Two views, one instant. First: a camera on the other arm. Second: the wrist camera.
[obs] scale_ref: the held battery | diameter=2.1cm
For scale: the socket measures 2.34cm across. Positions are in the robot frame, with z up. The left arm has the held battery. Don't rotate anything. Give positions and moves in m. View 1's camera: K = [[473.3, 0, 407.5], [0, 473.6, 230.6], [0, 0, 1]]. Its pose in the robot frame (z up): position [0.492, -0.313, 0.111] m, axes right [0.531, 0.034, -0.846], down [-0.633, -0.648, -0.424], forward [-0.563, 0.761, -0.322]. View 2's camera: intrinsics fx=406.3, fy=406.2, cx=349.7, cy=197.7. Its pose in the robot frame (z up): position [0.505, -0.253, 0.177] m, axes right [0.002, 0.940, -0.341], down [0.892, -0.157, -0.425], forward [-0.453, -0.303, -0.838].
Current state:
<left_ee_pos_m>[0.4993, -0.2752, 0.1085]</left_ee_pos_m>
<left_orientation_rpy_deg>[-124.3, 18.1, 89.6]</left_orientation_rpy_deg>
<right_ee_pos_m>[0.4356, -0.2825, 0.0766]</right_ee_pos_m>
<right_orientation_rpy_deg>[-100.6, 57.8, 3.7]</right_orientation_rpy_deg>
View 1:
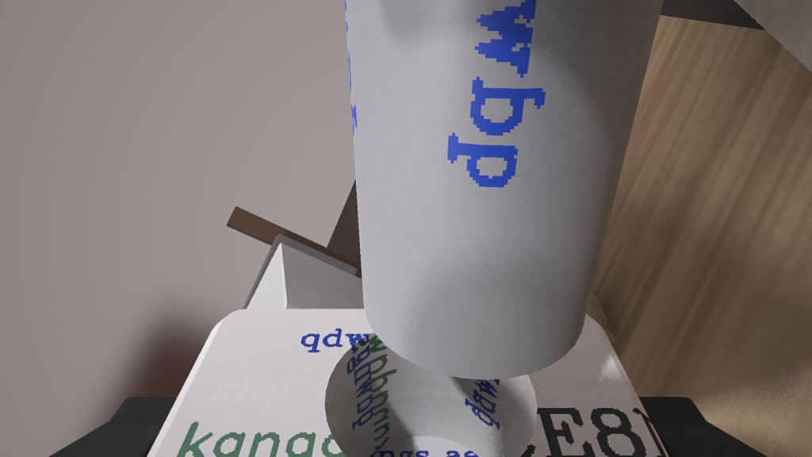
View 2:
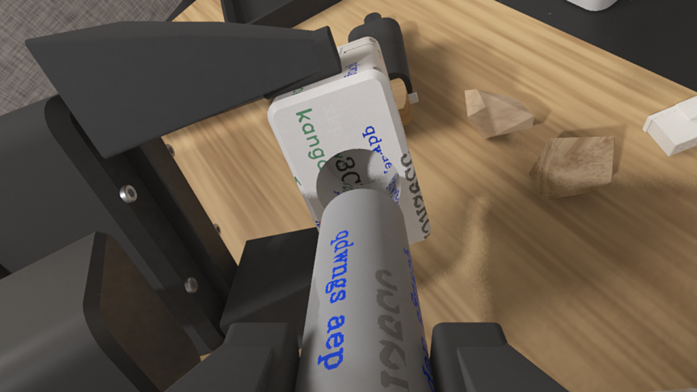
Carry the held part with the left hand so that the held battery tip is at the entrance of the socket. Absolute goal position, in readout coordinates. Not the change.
[0.4864, -0.2775, 0.1047]
